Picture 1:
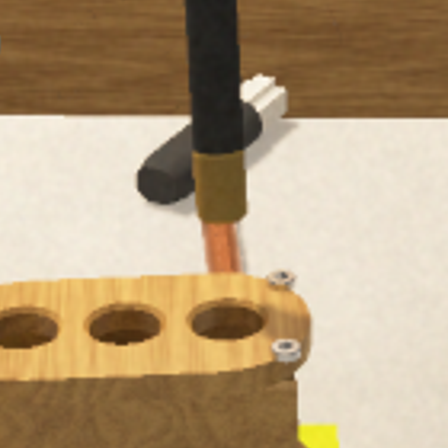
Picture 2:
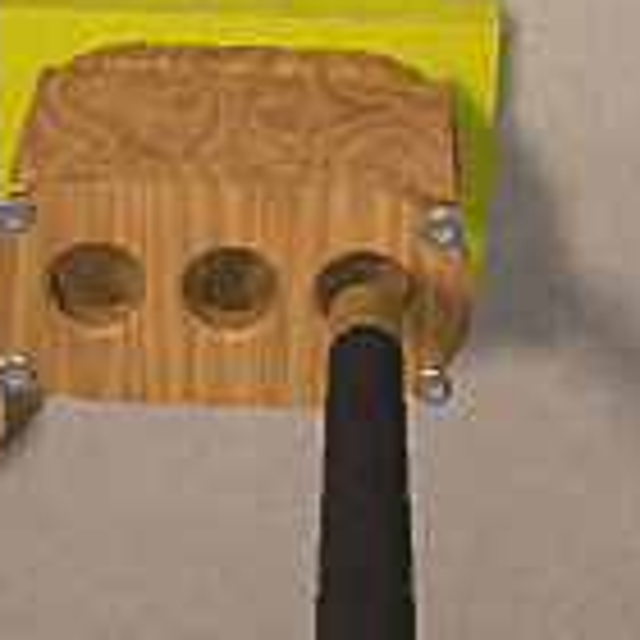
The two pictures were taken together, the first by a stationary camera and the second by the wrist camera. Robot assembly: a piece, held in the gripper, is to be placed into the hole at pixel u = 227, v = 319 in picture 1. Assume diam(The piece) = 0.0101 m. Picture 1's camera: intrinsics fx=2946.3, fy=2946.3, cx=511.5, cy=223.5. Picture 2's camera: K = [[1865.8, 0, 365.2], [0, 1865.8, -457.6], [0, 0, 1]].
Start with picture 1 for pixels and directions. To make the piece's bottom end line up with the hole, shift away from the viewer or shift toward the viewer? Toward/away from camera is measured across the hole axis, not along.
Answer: Toward
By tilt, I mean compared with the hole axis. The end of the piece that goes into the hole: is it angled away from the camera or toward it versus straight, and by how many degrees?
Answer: Toward the camera, 14°
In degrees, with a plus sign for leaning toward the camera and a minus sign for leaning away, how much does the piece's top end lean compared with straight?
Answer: -14°
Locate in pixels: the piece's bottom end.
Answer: [222, 219]
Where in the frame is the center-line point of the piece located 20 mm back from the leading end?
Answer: [217, 121]
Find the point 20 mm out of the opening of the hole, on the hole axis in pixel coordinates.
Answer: [223, 231]
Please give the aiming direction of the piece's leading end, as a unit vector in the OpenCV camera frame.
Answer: [0.03, 0.96, 0.27]
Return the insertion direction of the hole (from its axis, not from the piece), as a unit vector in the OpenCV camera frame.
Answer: [-0.01, 0.87, 0.49]
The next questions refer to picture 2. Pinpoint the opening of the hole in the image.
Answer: [364, 298]
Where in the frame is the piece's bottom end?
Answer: [365, 316]
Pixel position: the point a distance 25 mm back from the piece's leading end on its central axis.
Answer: [365, 397]
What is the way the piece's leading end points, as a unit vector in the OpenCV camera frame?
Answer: [0.00, 0.00, 1.00]
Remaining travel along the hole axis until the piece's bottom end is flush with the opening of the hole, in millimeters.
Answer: 17.3 mm
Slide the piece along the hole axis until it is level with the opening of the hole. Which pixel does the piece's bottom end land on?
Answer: [365, 242]
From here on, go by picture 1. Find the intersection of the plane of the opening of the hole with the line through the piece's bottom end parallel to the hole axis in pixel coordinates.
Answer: [225, 294]
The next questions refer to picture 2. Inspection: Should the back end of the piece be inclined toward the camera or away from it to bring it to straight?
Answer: The back end should be inclined 14° away from the camera.
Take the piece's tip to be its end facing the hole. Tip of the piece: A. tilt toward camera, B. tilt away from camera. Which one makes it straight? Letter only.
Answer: A
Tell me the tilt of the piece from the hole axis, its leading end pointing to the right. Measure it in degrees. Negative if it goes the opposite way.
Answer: 0
